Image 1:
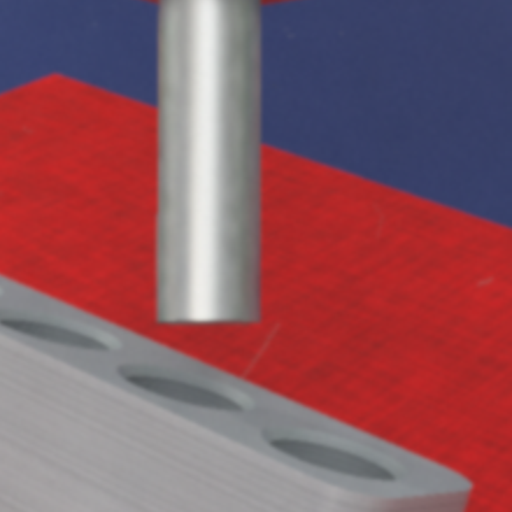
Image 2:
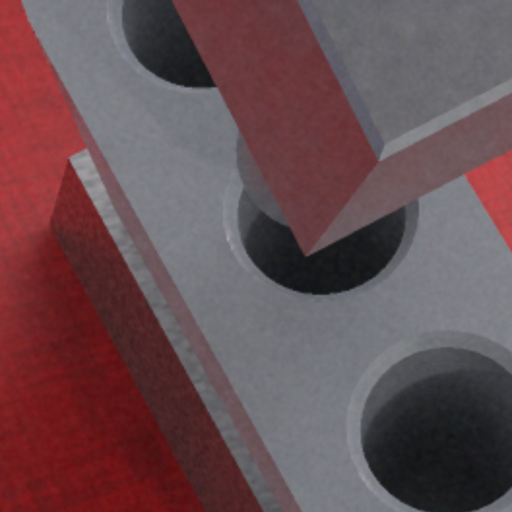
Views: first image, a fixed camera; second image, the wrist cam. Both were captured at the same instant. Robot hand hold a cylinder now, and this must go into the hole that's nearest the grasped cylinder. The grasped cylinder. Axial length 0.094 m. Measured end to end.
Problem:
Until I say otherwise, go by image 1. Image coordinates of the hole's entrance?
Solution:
[186, 386]
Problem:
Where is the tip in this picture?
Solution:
[209, 322]
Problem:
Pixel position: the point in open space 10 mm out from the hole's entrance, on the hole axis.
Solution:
[202, 326]
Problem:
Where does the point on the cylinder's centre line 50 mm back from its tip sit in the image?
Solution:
[209, 9]
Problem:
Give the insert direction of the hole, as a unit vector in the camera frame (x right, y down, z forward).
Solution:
[-0.26, 0.96, 0.10]
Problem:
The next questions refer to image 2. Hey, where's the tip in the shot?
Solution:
[311, 154]
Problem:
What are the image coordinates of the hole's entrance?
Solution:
[320, 209]
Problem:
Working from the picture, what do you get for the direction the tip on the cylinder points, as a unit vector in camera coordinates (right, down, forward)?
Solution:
[-0.15, -0.10, 0.98]
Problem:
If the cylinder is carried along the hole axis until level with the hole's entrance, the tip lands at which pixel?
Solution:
[317, 200]
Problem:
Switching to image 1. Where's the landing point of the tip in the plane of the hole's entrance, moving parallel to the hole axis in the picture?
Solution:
[191, 389]
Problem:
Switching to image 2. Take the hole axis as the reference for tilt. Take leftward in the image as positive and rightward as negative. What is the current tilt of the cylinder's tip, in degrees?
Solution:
6°
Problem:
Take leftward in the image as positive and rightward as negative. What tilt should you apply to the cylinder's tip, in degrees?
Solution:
-6°
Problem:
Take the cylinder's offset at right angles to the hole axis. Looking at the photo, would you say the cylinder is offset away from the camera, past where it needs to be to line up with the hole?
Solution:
Yes
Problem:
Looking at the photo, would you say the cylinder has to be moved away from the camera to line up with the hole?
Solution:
No
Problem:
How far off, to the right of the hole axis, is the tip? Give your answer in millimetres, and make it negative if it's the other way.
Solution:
-0.2
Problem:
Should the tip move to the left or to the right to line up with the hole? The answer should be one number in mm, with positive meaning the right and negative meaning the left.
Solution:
+0.2
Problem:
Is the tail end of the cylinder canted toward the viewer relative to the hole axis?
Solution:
Yes
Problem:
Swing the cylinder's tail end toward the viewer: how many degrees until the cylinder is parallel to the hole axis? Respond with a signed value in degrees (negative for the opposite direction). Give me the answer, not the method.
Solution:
-18
